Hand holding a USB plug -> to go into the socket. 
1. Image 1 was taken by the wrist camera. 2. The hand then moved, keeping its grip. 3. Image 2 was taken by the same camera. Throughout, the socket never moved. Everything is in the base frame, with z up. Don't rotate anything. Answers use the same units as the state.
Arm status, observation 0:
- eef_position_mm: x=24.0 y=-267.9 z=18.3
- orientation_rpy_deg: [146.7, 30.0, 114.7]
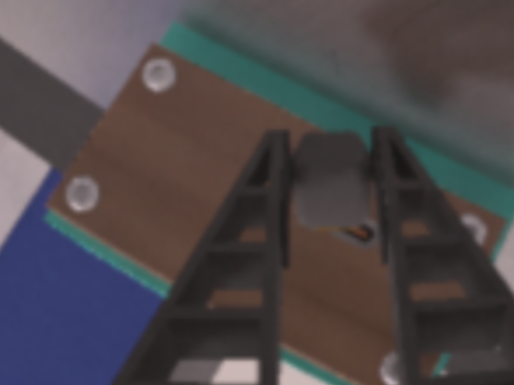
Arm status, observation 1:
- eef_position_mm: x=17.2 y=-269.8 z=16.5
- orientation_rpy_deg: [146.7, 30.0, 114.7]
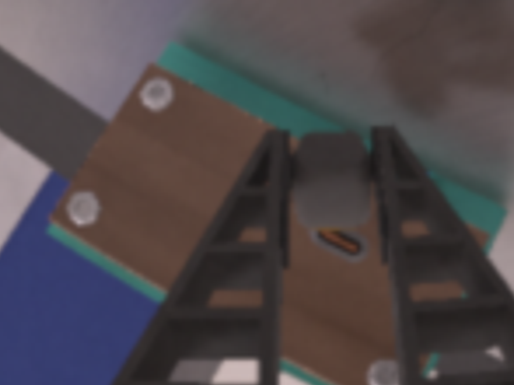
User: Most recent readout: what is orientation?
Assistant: [146.7, 30.0, 114.7]
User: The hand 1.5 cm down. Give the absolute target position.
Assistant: x=17.2 y=-269.8 z=1.5
